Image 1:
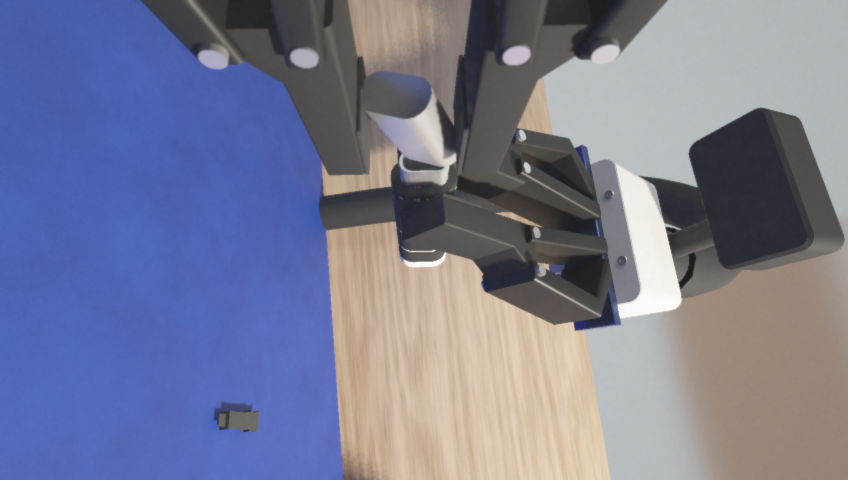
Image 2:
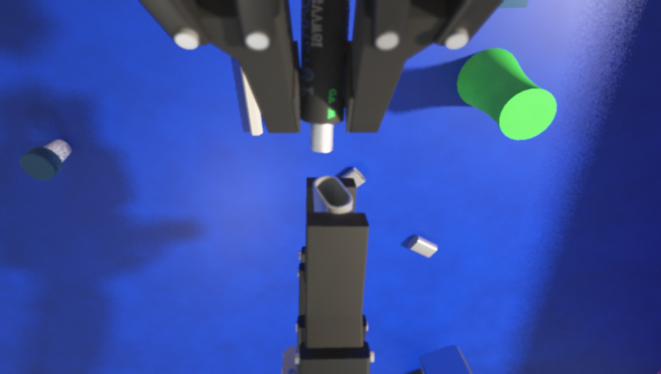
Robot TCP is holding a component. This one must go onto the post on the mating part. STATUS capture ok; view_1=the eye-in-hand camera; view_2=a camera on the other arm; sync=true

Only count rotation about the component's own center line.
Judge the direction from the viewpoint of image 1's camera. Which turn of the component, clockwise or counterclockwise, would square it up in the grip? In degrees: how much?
Counterclockwise, 24 degrees
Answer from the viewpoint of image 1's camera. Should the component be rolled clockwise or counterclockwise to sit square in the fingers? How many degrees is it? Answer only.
Counterclockwise, 24 degrees
